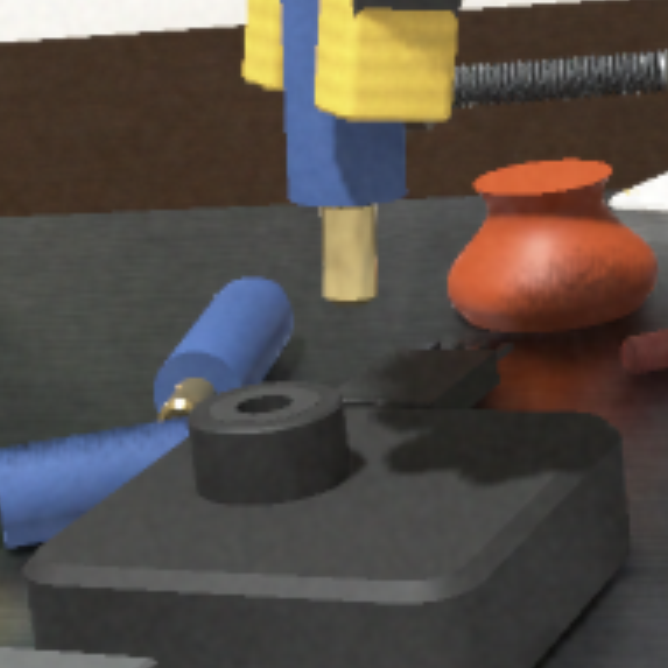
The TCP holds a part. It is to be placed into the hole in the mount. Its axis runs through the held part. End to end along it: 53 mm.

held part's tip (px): (351, 302)
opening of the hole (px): (264, 404)
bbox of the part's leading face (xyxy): [332, 297, 370, 306]
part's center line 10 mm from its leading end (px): (347, 205)
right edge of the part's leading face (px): (370, 301)
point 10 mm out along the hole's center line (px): (252, 314)
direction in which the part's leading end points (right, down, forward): [0.06, 0.96, 0.28]
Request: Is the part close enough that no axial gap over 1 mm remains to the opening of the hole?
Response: no
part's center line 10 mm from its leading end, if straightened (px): (339, 206)
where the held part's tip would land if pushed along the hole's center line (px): (364, 413)
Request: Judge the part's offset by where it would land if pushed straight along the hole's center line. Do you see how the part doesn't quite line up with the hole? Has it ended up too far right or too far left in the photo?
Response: It's ended up too far right.
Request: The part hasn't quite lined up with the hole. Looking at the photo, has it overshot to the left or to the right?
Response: It has overshot to the right.
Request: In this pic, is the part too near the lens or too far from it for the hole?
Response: Too near
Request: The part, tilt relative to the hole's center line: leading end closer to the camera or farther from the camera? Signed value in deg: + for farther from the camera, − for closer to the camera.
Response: -2
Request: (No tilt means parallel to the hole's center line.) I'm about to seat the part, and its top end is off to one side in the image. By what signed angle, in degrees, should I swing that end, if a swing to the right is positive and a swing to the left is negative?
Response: -5°
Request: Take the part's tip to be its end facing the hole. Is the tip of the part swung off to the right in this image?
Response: No.
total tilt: 5 deg
